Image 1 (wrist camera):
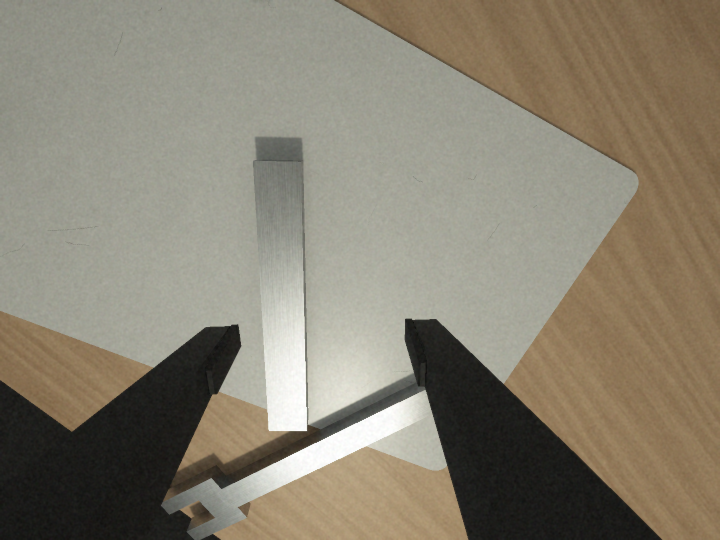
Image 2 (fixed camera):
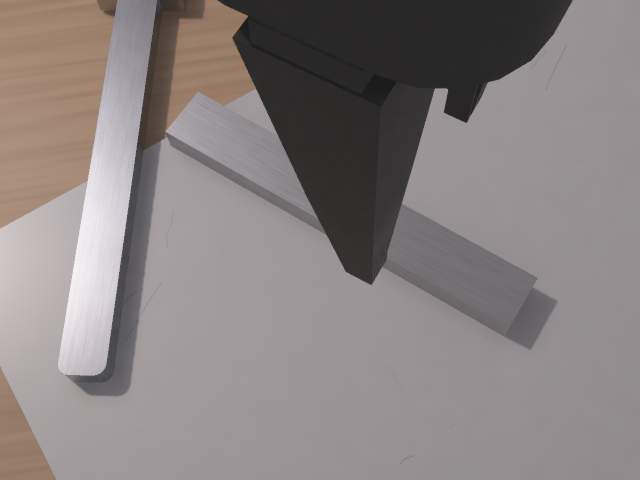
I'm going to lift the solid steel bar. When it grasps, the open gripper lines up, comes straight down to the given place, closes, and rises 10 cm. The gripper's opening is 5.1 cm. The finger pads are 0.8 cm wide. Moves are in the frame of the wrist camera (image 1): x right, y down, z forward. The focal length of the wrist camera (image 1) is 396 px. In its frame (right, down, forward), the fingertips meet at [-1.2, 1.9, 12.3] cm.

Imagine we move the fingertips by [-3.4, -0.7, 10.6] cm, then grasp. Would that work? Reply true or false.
false
